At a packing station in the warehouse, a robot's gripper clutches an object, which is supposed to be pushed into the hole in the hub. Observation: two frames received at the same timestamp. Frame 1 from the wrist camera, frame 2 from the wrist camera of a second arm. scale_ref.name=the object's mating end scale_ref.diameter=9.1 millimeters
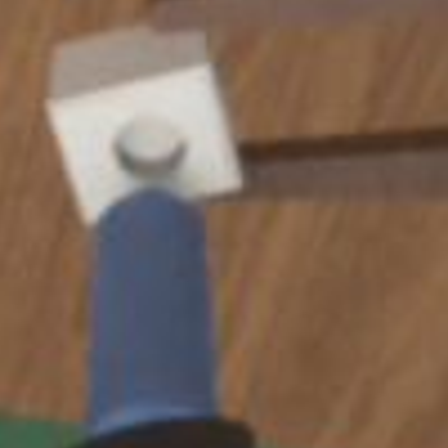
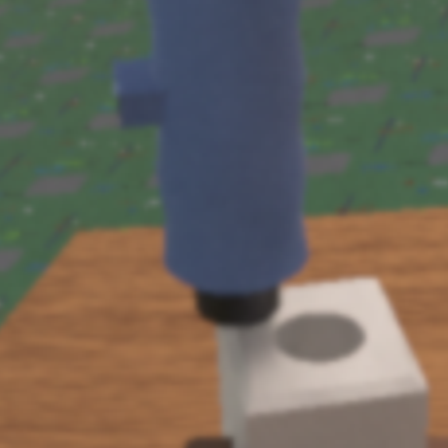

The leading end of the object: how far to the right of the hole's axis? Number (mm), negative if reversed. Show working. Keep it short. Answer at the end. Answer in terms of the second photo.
Tip at (238, 305), hole at (319, 336)
Gap along the axis ≈ 3.5 mm
Pushed straight in, it lands at (239, 334)
Its miss has a component of 79.8 px left
Scale that way ≈ 9.57 px/mm
Offset = 79.8 / 9.57 = 8.3 mm
Answer: -8.3
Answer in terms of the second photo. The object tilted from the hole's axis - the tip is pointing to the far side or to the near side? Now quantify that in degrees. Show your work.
Tip at (238, 305)
20 mm back along its center line: (230, 129)
If it were straight, that would be at (230, 129)
The difference has a component of 0.0 px to the near side
At about 4.39 px/mm, that's 0.0 / 4.39 = 0.0 mm
Its back end leans asin(0.0 / 20) = 0° that way
Answer: 0 deg
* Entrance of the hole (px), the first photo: (150, 147)
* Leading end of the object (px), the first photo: (150, 217)
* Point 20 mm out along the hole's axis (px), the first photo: (150, 224)
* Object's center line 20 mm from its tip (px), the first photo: (150, 299)
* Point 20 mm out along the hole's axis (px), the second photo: (316, 164)
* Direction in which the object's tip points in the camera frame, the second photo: [0.01, 0.93, 0.36]
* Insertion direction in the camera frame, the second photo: [0.01, 0.93, 0.36]
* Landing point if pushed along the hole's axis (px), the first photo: (149, 204)
